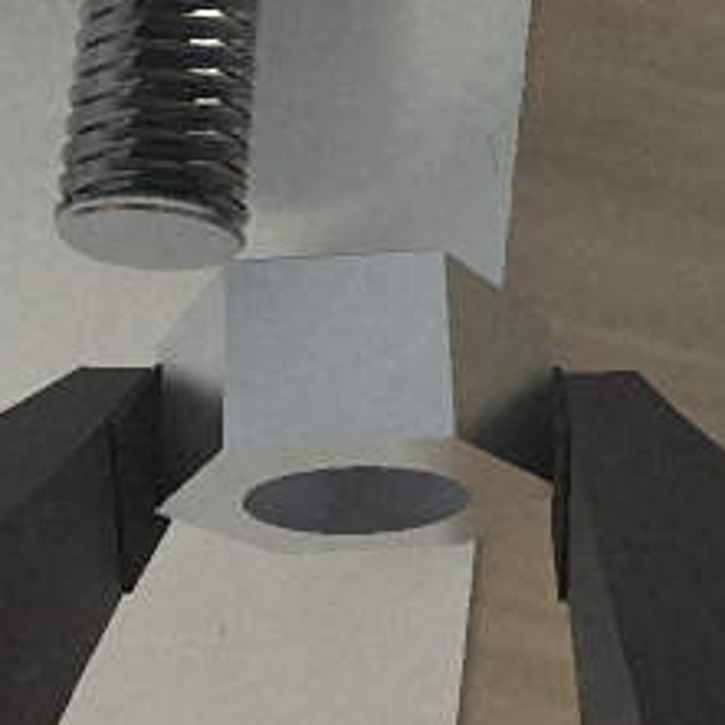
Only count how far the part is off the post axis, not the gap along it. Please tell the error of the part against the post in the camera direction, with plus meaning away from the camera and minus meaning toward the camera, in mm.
-5.6 mm
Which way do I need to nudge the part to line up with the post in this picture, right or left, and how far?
Left, 19.9 mm
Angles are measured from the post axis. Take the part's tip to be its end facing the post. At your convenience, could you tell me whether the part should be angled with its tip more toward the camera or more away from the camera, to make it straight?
Toward
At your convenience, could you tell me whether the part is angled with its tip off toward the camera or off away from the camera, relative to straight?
Away
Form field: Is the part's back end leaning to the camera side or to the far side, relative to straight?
The back end leans 9° to the camera side.
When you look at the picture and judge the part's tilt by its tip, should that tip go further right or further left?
The tip should go further right.
